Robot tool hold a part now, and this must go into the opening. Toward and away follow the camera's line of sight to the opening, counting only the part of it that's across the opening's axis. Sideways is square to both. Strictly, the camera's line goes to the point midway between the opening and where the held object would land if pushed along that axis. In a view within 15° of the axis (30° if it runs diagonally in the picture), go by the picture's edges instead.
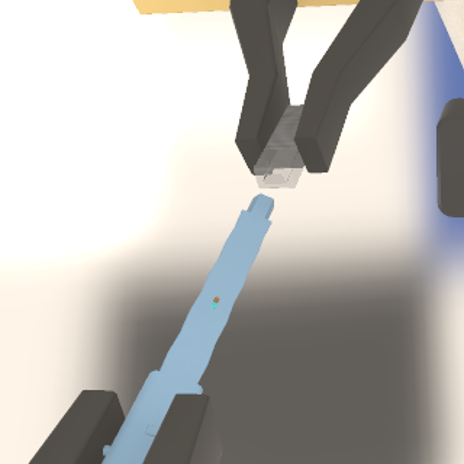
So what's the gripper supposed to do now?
Twist the part 33° counterclockwise, as seen from its tail end. Then guide it straight in.
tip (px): (265, 199)
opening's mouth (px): (274, 179)
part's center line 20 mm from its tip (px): (227, 277)
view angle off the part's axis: 43°
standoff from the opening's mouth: 6.1 mm
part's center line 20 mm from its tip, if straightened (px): (227, 277)
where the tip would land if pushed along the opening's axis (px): (275, 179)
